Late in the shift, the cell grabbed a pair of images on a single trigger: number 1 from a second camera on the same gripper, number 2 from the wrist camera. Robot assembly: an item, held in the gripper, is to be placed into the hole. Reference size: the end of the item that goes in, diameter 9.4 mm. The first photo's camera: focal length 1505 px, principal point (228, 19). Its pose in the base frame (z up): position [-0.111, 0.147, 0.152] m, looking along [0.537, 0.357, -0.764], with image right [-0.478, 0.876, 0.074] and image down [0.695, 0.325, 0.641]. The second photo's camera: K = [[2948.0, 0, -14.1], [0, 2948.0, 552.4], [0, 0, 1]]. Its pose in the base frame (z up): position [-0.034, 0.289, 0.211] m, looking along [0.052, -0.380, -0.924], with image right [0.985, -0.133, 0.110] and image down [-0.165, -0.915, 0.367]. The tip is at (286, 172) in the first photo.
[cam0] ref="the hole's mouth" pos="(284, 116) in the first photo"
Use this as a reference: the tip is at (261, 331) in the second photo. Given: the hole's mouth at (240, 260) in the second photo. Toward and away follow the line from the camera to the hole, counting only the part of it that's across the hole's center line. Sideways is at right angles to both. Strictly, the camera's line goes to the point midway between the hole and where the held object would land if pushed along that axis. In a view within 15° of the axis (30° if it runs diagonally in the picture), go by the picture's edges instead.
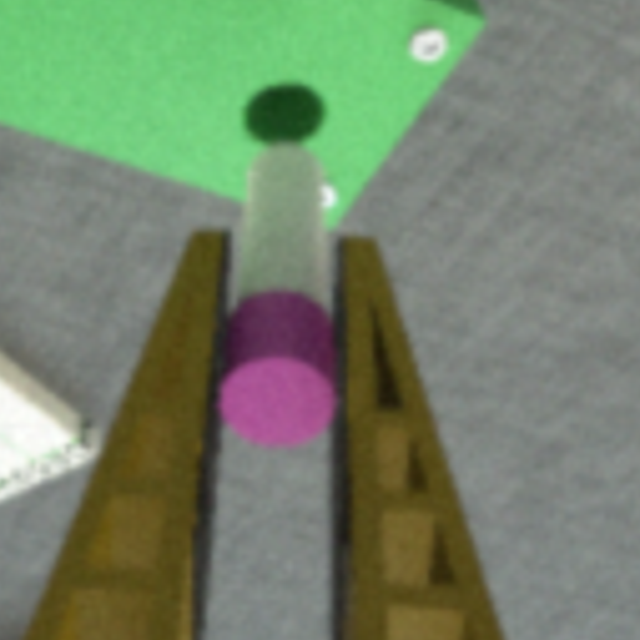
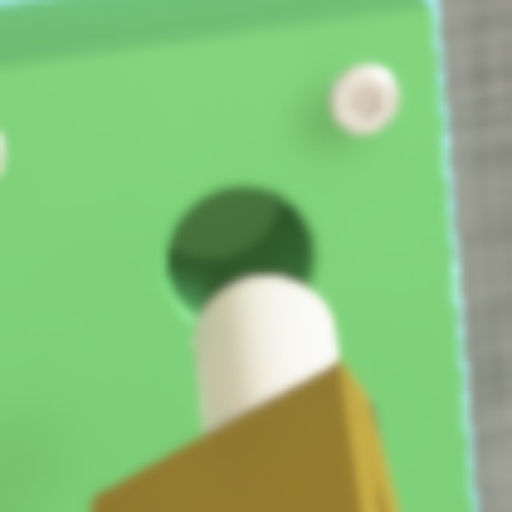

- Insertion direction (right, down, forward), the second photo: [-0.04, -0.38, 0.92]
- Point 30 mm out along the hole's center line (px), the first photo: (321, 286)
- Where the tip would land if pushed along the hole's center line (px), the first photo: (273, 112)
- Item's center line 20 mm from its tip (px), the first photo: (282, 270)
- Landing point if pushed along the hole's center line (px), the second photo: (242, 281)
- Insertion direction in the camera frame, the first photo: [-0.11, -0.59, 0.80]
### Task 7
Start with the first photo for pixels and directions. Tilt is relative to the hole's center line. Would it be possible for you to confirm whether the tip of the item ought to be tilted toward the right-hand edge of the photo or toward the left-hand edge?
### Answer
It ought to be tilted toward the left-hand edge.
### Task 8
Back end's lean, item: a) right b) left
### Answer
b
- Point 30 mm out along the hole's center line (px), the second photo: (296, 400)
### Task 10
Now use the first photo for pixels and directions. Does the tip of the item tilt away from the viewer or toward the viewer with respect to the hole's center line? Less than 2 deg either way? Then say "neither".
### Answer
Away
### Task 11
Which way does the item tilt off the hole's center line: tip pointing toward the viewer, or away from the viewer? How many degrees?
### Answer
11 deg away
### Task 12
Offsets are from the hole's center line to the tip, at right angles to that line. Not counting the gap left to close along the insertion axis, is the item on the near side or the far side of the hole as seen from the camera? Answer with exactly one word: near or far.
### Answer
near
